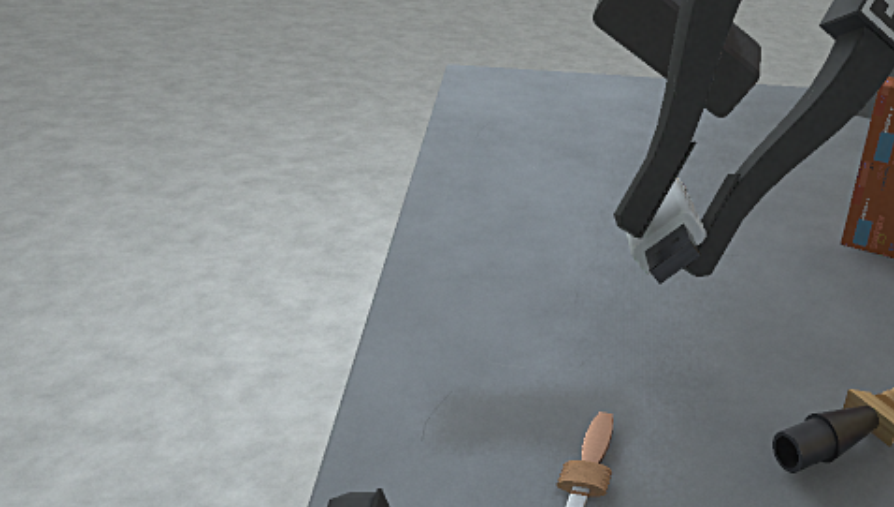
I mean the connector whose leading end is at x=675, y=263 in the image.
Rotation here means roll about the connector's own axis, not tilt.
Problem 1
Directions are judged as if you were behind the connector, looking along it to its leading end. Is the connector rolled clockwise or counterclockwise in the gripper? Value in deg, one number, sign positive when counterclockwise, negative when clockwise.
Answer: +19
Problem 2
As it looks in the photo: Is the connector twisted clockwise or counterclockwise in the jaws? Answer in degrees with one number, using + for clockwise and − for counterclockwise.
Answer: +19
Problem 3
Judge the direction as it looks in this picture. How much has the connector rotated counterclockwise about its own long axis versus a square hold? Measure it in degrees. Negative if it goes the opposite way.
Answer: -19
